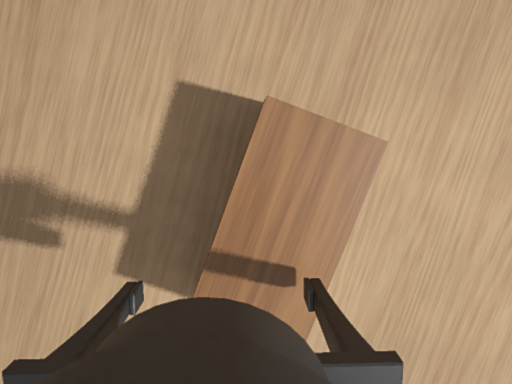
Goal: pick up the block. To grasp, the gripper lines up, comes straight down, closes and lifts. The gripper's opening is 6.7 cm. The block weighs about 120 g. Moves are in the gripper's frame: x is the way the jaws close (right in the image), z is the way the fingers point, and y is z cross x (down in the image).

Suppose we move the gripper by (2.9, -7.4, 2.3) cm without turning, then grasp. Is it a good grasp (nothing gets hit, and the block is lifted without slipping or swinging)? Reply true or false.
false

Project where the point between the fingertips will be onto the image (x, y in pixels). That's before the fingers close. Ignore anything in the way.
(287, 111)
